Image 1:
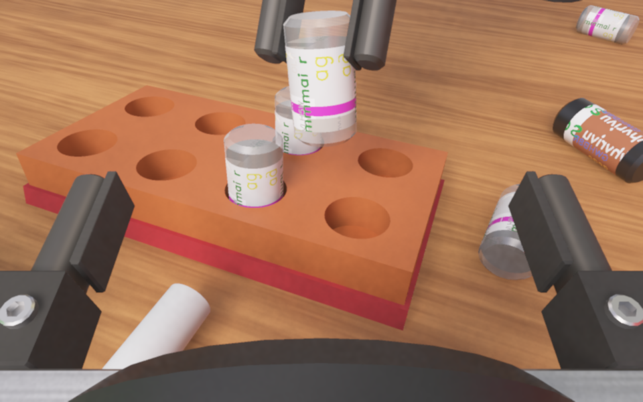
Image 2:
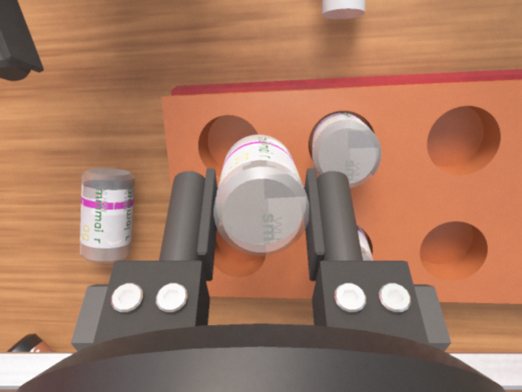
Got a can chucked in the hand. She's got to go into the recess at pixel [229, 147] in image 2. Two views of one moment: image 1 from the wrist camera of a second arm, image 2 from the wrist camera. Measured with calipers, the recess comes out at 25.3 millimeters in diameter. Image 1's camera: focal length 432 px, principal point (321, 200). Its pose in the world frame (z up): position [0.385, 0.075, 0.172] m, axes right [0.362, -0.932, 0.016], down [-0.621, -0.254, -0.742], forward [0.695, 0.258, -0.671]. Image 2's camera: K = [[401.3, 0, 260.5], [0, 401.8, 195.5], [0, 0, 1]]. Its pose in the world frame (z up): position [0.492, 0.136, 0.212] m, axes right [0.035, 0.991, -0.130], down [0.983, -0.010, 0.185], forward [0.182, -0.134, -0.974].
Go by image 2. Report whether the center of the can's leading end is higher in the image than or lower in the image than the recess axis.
Lower
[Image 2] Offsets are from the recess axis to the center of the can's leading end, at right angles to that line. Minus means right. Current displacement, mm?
-15.5 mm
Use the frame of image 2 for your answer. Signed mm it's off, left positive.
-15.5 mm
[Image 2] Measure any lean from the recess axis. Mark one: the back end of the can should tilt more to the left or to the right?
left
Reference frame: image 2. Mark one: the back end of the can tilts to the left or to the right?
right
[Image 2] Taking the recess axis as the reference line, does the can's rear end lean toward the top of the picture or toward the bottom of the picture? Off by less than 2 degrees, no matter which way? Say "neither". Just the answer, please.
Down
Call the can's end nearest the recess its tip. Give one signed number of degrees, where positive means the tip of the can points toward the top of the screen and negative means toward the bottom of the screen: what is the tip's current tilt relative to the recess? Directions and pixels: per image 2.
4
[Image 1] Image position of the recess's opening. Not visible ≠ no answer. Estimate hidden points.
(357, 216)
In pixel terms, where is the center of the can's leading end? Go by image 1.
(325, 136)
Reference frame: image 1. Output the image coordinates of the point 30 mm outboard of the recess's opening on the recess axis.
(366, 148)
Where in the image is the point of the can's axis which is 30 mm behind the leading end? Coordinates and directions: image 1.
(320, 48)
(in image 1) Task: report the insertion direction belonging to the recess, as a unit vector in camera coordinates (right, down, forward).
[-0.05, 0.80, 0.60]
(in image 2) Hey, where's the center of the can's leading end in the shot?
(258, 167)
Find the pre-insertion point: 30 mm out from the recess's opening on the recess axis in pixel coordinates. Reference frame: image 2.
(210, 162)
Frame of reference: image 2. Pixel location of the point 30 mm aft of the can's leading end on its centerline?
(260, 201)
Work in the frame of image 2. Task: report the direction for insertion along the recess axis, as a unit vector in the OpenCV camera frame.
[0.13, -0.28, 0.95]
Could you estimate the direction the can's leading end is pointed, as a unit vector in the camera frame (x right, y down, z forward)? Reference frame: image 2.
[-0.02, -0.34, 0.94]
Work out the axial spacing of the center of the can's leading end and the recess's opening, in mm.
29.7 mm
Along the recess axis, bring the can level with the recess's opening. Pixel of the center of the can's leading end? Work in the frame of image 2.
(268, 151)
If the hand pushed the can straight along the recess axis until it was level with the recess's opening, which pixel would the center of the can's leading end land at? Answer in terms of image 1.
(321, 203)
